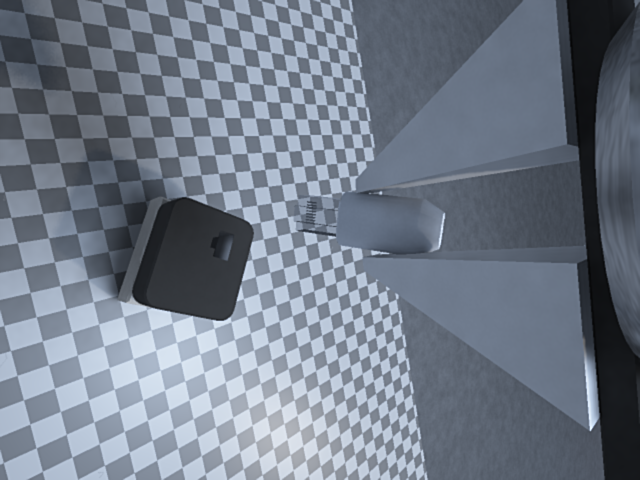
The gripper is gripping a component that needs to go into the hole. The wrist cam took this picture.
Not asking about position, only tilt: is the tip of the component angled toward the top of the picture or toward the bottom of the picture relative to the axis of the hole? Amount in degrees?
up, 13°
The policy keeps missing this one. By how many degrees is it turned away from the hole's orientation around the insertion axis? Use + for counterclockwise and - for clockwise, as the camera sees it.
23°
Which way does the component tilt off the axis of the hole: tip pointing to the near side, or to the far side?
near side
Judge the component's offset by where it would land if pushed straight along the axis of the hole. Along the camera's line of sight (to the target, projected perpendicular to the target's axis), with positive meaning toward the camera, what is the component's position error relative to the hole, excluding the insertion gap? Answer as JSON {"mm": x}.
{"mm": -4}
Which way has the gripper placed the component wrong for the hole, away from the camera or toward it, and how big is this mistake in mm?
Away from the camera, 4 mm.
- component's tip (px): (300, 212)
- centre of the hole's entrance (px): (223, 245)
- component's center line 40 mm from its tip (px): (424, 228)
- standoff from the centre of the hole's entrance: 51 mm
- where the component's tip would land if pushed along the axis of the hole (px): (229, 223)
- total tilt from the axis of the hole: 30°
